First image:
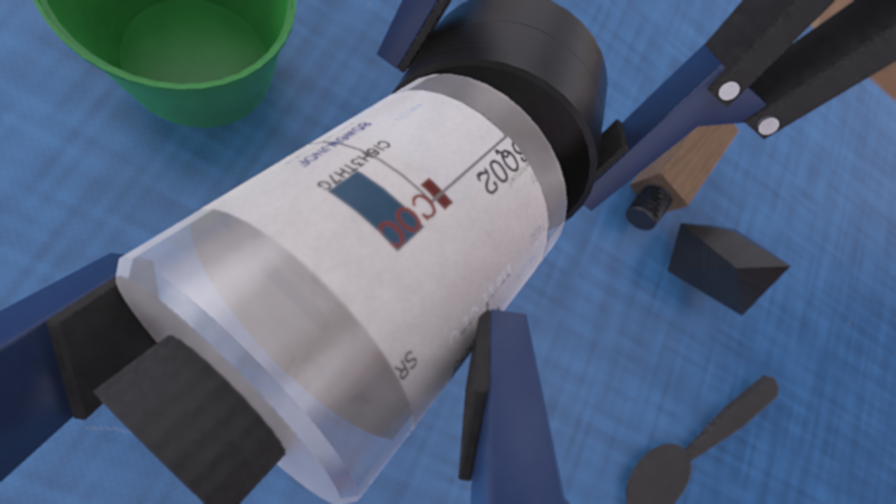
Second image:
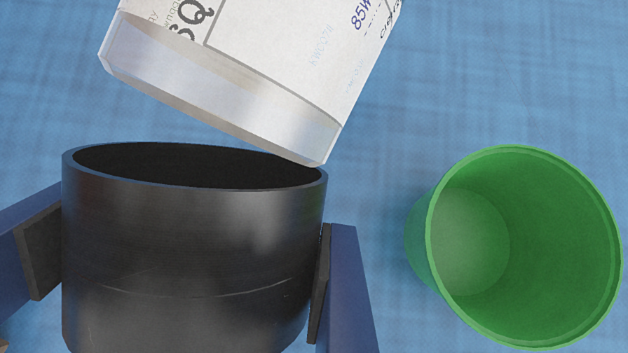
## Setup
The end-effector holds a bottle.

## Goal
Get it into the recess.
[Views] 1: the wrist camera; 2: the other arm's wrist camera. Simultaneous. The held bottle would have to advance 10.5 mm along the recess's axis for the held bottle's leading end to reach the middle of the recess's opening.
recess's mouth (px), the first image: (482, 163)
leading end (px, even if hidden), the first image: (470, 176)
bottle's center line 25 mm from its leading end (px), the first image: (411, 229)
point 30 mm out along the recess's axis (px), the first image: (453, 241)
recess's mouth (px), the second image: (211, 160)
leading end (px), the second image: (221, 121)
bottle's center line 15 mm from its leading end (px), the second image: (246, 65)
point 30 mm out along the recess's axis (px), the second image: (220, 40)
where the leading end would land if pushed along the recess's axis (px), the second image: (217, 163)
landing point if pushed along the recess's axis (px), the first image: (480, 152)

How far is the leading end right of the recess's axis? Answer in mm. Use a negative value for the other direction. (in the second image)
1.6

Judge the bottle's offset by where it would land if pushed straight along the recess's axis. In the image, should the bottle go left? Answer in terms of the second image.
Yes

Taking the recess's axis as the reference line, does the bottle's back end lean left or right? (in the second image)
right

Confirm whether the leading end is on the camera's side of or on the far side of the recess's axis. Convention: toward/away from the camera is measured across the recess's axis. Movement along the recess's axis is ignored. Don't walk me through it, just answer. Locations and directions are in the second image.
camera's side

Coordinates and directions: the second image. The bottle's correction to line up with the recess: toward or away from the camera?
Away

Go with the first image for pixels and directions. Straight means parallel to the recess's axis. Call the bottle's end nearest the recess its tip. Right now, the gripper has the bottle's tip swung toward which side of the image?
Right

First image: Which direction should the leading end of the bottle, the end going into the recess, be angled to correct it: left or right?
left
